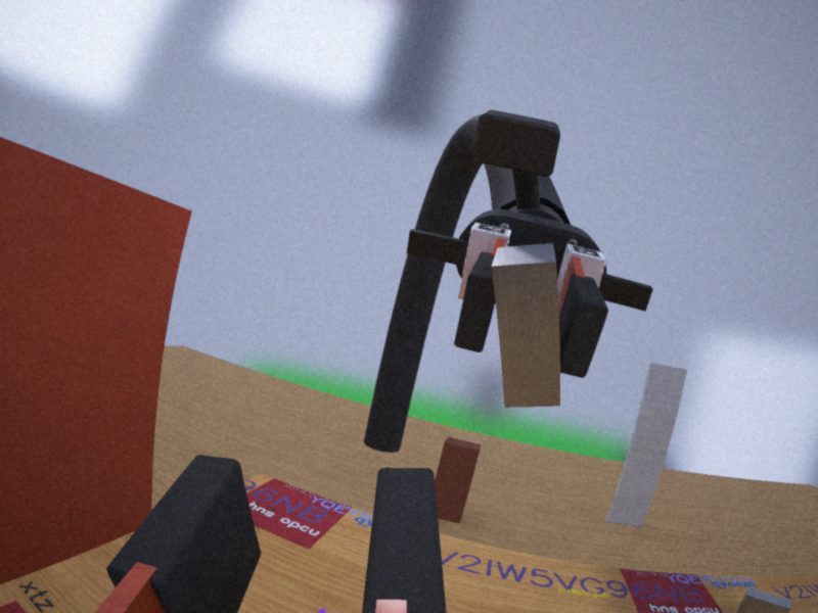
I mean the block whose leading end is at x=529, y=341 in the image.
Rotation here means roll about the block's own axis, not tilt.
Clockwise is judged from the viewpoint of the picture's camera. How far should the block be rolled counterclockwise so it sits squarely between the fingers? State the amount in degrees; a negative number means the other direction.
-18
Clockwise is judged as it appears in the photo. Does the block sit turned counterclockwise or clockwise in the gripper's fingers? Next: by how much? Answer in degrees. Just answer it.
Counterclockwise, 18°
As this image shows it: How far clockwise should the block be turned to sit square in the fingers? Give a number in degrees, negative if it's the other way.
18
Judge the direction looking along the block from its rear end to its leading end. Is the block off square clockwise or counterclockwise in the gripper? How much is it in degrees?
Clockwise, 18°
